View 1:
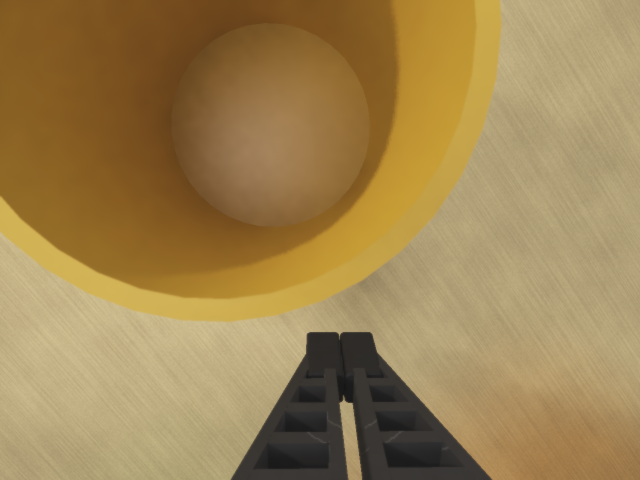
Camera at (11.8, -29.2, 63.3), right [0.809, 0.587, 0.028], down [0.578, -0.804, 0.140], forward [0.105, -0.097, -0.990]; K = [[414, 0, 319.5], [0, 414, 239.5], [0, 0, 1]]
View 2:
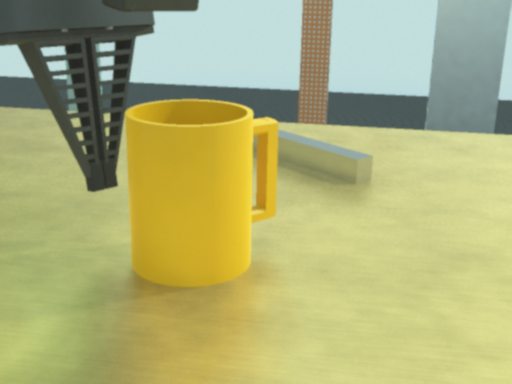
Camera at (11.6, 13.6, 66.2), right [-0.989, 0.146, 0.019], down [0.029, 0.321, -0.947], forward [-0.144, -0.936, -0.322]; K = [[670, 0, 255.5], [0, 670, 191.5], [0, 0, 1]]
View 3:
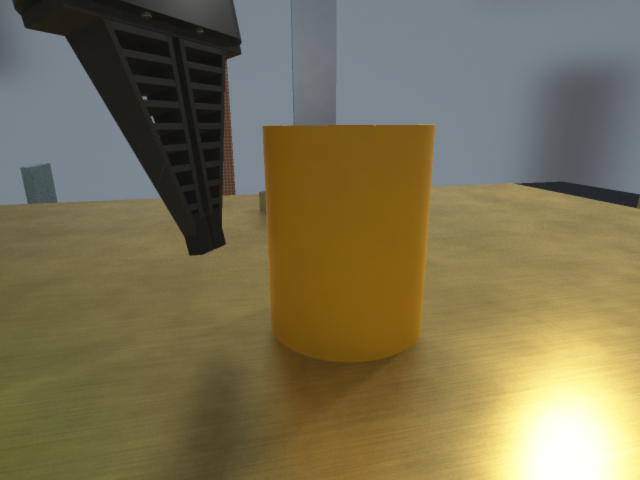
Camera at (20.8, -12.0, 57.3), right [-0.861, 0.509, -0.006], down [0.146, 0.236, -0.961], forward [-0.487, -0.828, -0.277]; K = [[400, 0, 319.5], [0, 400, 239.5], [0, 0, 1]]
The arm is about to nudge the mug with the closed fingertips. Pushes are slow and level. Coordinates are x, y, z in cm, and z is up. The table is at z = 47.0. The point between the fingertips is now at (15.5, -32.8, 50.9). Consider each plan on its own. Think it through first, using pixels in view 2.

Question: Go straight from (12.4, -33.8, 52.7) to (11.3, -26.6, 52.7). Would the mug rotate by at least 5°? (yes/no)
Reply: Center of mass: (198, 197)
Path: (146, 159) to (162, 190)
Looking along the push, its line passes 2.7 cm right of the center of mass.
Pushing on the right turns it counterclockwise.
Answer: yes

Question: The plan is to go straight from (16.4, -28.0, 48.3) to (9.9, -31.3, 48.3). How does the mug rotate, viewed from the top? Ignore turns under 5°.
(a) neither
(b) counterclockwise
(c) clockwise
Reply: Center of mass: (198, 197)
Path: (85, 250) to (184, 227)
Looking along the push, its line passes 2.7 cm left of the center of mass.
Pushing on the left turns it clockwise.
Answer: c

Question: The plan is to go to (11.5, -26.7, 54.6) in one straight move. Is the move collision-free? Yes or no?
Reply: Path of the gripper's tip: (103, 188) to (159, 160)
Height above the table: 3.9 cm to 7.6 cm
After 3.3 cm, a finger hits the mug at (138, 175).
Answer: No

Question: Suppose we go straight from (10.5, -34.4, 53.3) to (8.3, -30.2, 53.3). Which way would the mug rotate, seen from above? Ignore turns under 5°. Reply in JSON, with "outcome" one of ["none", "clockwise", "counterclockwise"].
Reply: Center of mass: (198, 197)
Path: (171, 148) to (206, 163)
Looking along the push, its line passes 1.3 cm left of the center of mass.
Pushing on the left turns it clockwise.
Answer: {"outcome": "clockwise"}
